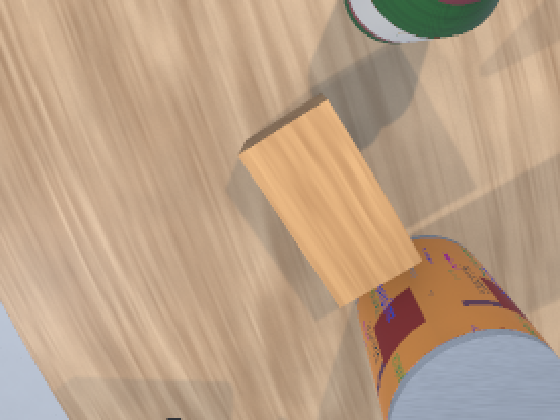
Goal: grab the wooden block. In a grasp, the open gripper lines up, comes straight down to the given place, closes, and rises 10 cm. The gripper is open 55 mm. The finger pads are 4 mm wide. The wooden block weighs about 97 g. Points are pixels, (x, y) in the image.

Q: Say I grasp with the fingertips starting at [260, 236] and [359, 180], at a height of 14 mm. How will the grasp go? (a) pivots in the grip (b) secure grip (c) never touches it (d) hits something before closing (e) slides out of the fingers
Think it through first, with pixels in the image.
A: Way in: a finger hits the wooden block at [373, 188].
Answer: d
